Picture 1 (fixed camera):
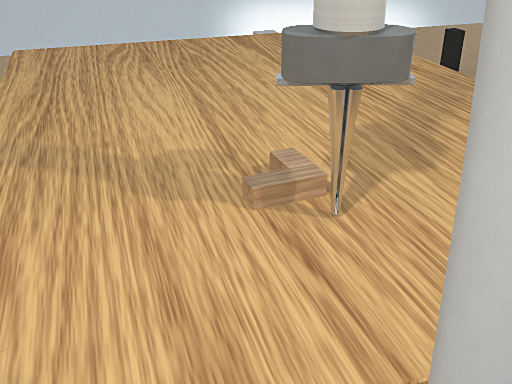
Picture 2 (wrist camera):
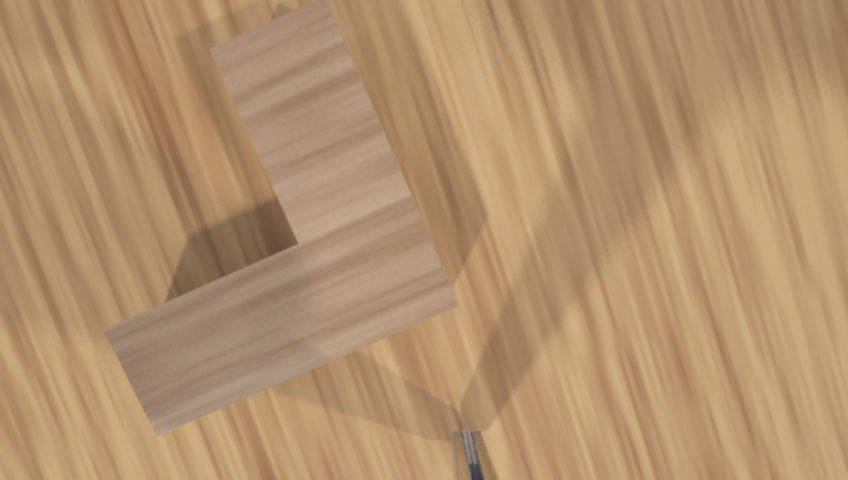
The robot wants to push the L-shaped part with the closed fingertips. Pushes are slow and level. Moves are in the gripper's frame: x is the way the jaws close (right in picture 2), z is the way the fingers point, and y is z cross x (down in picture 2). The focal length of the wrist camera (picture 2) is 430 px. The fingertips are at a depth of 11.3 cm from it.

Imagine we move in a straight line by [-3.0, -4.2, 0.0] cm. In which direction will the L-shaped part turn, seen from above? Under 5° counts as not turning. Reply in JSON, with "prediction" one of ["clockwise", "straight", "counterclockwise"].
{"prediction": "straight"}
